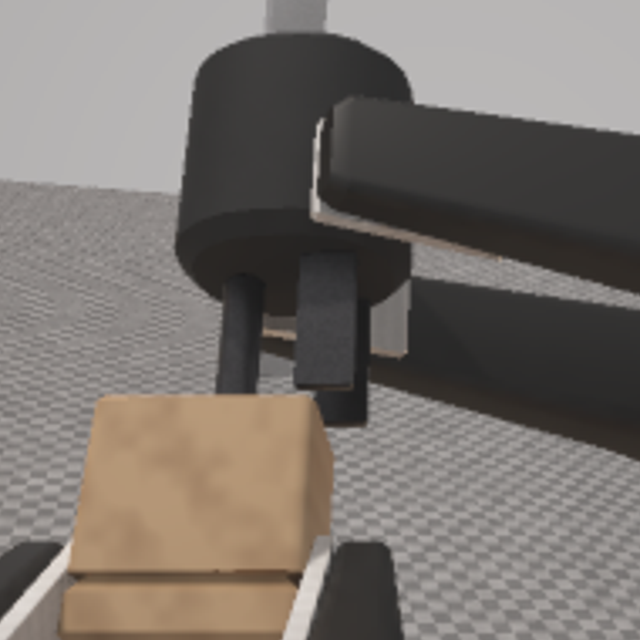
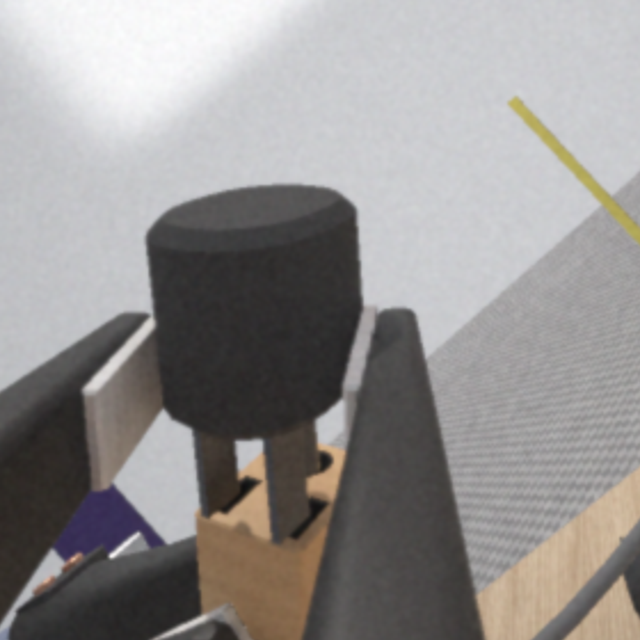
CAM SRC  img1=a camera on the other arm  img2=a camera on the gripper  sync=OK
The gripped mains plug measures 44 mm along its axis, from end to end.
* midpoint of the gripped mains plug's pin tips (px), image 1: [286, 410]
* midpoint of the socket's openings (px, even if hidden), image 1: [223, 428]
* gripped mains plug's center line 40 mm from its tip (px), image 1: [304, 112]
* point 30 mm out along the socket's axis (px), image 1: [249, 194]
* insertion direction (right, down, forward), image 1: [0.00, 0.88, -0.48]
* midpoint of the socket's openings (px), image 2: [290, 484]
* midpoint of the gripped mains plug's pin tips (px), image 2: [279, 495]
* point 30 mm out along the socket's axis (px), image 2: [281, 304]
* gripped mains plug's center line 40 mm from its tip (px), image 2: [256, 232]
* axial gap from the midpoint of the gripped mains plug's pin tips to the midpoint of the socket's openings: 3.2 mm
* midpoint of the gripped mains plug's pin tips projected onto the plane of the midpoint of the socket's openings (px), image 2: [280, 515]
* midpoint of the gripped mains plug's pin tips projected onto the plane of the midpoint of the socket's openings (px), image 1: [284, 437]
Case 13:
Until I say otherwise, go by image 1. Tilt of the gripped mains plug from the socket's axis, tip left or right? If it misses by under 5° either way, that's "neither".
neither
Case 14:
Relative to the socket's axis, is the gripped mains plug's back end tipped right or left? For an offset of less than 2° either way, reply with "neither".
neither
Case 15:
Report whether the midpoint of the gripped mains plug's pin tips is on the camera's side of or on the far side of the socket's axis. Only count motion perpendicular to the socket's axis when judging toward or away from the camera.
far side
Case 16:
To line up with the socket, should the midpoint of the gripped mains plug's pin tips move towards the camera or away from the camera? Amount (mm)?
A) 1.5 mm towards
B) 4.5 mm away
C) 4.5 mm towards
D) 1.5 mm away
A
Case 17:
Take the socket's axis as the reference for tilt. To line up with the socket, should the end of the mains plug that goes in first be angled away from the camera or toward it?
toward
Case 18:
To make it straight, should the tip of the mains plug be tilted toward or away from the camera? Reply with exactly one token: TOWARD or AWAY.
TOWARD
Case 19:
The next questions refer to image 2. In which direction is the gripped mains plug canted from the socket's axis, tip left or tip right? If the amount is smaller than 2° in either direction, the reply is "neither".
neither
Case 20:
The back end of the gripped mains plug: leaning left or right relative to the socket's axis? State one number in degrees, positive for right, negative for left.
-1
